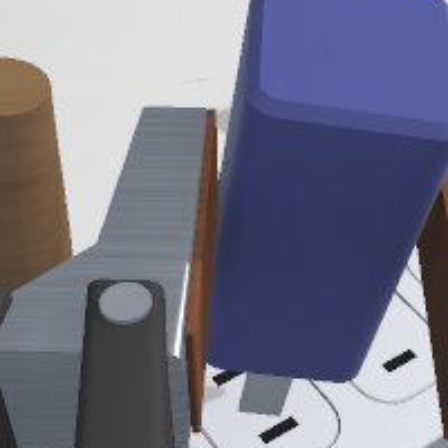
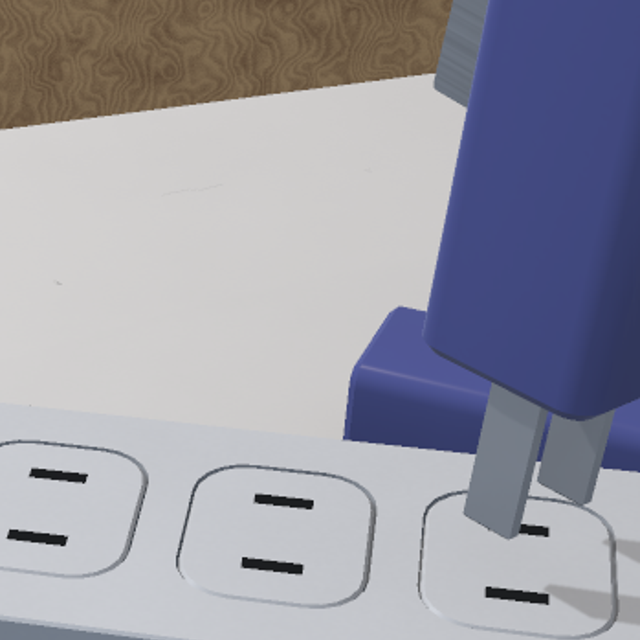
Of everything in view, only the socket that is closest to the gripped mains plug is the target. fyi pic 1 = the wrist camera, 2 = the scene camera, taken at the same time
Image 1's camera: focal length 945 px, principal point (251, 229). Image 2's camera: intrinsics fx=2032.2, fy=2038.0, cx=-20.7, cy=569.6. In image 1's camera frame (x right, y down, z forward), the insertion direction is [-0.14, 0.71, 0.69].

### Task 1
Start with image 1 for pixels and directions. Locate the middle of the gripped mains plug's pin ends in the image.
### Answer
(260, 374)
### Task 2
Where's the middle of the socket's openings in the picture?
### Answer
(254, 401)
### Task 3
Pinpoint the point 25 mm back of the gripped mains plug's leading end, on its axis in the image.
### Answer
(288, 278)
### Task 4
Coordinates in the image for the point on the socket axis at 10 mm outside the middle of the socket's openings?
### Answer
(263, 362)
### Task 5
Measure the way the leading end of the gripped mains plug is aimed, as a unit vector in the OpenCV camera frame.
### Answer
[-0.14, 0.63, 0.76]
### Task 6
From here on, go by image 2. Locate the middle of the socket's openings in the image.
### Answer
(517, 561)
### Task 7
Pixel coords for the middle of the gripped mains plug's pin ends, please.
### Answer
(526, 510)
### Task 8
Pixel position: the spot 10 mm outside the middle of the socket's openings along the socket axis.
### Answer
(531, 486)
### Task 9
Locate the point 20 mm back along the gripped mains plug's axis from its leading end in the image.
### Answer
(567, 344)
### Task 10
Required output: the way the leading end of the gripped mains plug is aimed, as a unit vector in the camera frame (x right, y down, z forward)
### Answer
[-0.06, 0.84, 0.54]
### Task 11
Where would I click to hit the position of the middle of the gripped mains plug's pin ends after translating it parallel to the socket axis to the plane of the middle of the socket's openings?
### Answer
(517, 561)
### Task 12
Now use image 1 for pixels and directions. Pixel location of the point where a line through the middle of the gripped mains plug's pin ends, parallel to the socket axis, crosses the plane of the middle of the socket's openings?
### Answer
(254, 400)
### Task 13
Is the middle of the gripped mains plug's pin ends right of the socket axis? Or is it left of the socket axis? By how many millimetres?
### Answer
0.0 mm
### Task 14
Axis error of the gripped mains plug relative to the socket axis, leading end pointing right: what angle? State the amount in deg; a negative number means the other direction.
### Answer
-1
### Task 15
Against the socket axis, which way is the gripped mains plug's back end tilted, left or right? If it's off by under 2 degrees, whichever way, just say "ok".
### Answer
ok
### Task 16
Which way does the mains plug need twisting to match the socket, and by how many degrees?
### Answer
Counterclockwise, 39°
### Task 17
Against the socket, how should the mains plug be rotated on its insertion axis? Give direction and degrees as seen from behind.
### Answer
Anticlockwise 39°
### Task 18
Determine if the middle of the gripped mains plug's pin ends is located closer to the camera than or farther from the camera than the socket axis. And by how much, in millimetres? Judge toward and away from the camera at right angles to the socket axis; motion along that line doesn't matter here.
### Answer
0.1 mm farther
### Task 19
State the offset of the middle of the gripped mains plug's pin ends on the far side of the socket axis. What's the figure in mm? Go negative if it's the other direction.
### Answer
+0.1
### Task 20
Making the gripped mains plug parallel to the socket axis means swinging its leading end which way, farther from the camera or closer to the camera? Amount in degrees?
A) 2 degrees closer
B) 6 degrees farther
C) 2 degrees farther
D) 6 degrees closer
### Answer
D
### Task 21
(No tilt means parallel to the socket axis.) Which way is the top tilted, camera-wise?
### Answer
Toward the camera.
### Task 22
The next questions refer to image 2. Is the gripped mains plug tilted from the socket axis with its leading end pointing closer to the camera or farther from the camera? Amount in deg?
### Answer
5 degrees closer
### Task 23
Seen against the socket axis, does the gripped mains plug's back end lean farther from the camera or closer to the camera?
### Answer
Farther
